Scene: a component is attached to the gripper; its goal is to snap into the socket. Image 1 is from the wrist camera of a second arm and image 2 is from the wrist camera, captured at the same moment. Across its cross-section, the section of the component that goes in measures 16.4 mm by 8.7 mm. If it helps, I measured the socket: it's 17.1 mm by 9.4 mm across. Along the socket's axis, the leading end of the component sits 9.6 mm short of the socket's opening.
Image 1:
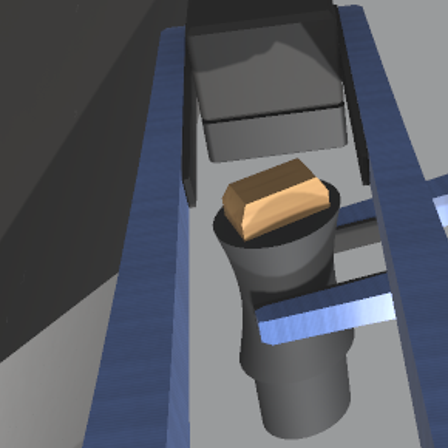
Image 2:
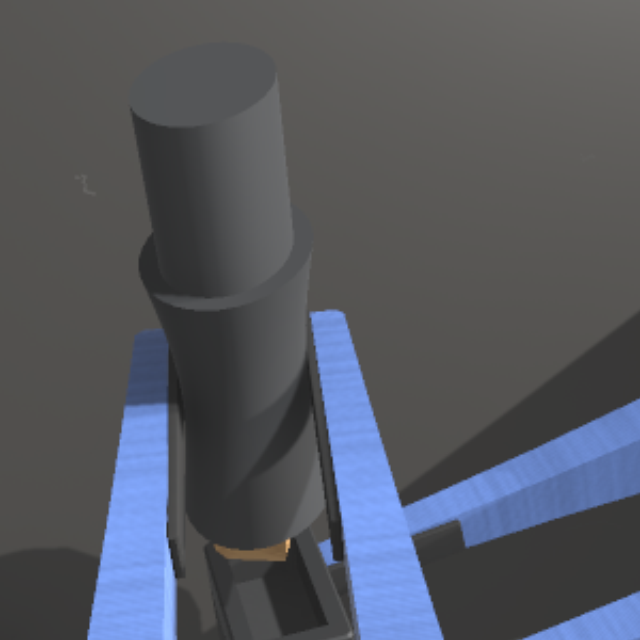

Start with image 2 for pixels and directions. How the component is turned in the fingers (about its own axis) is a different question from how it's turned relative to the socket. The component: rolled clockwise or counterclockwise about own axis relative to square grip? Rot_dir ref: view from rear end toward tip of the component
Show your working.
Across its tip, its midline runs from (237, 520) to (293, 522)
Square in the fingers, that would run from (236, 524) to (293, 518)
So it's rolled about 13° clockwise
=> clockwise

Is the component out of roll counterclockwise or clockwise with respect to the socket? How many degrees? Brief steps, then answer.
Across its tip, its midline runs from (237, 520) to (293, 522)
Matched to the socket, that would run from (237, 528) to (292, 514)
So it's rolled about 23° clockwise
=> clockwise, 23 deg

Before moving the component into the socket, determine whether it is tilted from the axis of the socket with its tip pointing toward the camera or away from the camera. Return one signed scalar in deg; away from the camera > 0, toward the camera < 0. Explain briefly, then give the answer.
If it were straight, the component would be seen about 47° from end-on
It's seen about 47° from end-on
Its rear end leans 47 - 47 = 0°
=> 0

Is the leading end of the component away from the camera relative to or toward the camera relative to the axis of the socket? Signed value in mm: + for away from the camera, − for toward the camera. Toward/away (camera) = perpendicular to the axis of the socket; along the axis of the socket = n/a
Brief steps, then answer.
Image 2: tip at (265, 521), socket at (275, 586)
Image 1: tip at (272, 180), socket at (277, 131)
Let g be the gap along the axis, d the offset away from image 2's camera, and s the offset to the right in image 2
s ≈ -0.2 mm
In image 2 it looks 8.1 mm out along the axis: 0.7 g + 0.72 d = 8.1
In image 1 it looks -1.9 mm across the axis (right is positive): -0.99 d + 0.12 s = -1.9
Solving: g = 9.6 mm, d = 1.9 mm
=> +1.9
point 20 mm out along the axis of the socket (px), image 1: (290, 225)
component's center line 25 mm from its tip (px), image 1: (288, 288)
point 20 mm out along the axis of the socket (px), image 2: (259, 468)
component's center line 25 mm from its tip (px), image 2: (242, 359)
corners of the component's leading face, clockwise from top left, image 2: (246, 484), (301, 486), (285, 561), (227, 558)
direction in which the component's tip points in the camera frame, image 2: [0.08, 0.77, 0.63]
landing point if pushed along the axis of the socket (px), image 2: (272, 575)
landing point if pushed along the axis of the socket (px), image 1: (265, 133)

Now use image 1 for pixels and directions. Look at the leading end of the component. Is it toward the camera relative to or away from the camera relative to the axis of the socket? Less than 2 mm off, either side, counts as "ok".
ok
